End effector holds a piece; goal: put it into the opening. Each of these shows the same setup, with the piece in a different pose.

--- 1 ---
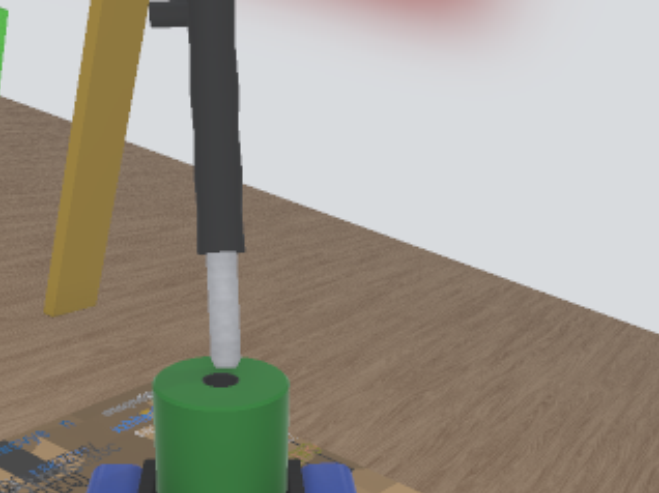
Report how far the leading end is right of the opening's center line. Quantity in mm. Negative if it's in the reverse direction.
0.7
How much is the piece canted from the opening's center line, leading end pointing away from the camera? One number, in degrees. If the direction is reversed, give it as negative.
-19
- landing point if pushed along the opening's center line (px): (226, 371)
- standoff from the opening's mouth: 0.6 mm

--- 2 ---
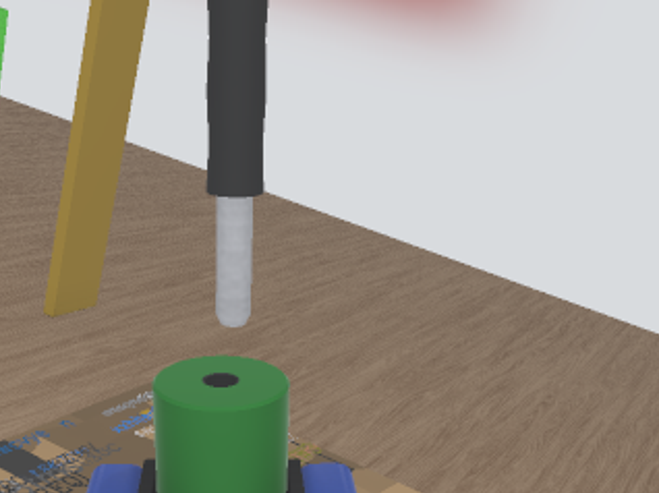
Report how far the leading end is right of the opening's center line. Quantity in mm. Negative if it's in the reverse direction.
1.5
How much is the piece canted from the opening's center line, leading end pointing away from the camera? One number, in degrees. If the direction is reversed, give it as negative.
-2
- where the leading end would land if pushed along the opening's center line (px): (233, 415)
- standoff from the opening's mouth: 11.3 mm

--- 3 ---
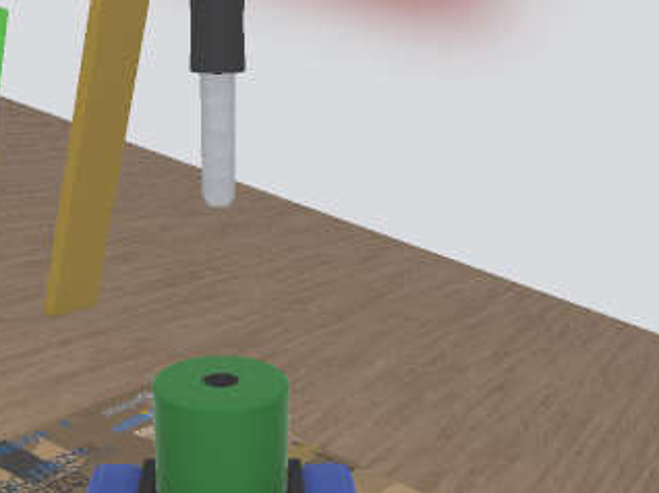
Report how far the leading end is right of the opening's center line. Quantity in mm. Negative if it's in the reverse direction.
0.0
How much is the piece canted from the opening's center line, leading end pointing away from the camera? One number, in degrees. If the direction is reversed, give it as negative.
0
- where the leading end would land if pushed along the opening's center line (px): (220, 379)
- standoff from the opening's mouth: 22.1 mm

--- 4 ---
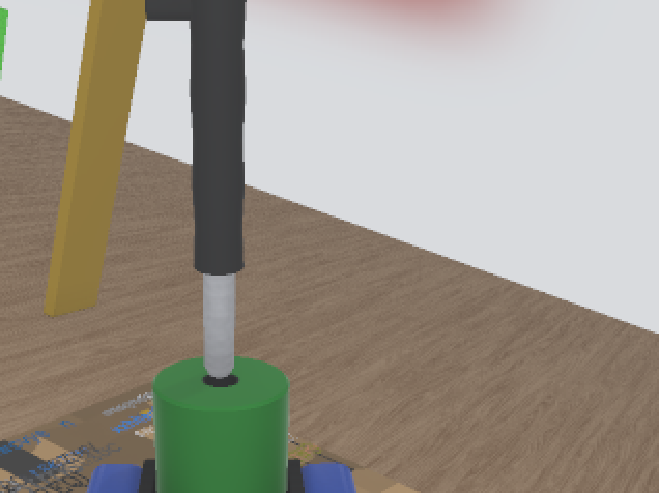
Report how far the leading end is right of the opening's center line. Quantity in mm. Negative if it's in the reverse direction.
-0.2
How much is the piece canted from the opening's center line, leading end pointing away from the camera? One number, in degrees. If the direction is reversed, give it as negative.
5
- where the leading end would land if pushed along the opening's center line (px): (219, 374)
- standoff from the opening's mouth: 0.3 mm

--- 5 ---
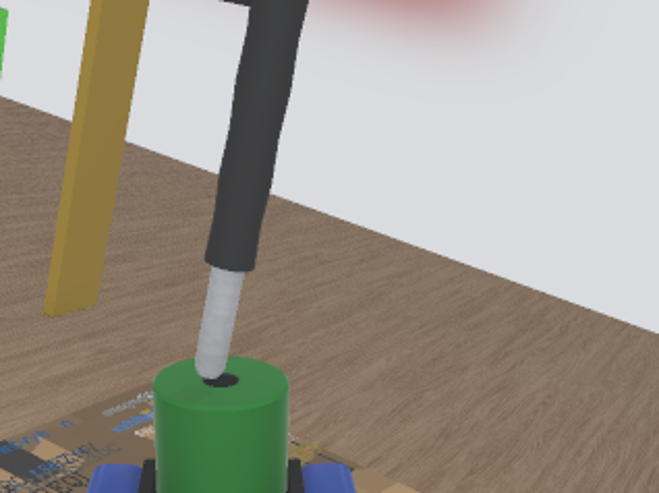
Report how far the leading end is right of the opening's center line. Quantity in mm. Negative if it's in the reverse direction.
-1.6
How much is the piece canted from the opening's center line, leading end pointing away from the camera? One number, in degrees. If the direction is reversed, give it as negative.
2
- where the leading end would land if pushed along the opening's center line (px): (208, 386)
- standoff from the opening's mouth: 1.7 mm

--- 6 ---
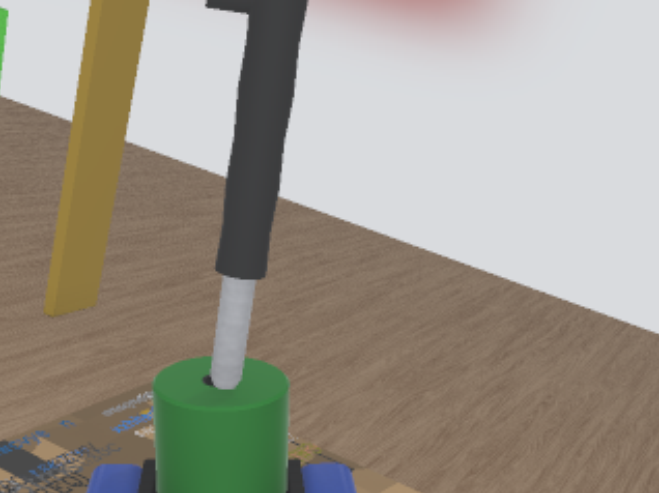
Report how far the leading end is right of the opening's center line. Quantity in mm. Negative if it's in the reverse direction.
0.5
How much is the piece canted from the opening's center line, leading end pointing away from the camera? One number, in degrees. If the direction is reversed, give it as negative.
-1
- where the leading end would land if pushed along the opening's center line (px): (224, 391)
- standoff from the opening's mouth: 0.8 mm

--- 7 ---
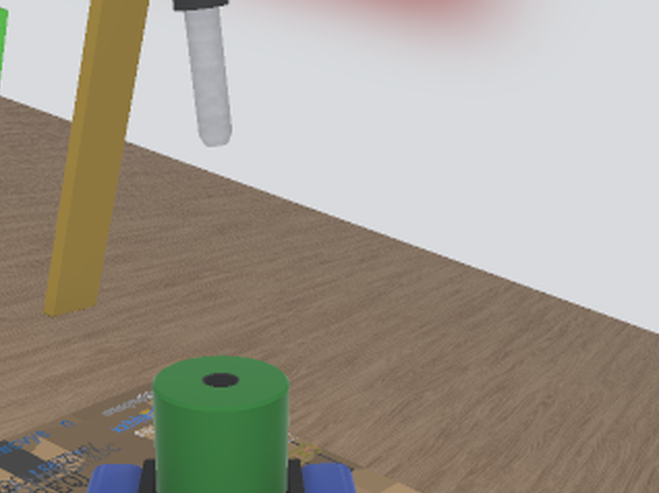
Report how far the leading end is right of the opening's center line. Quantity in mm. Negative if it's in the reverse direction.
-0.2
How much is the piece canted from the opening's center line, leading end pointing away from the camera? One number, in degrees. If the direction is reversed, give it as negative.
1
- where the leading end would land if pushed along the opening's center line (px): (219, 371)
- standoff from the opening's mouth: 28.2 mm
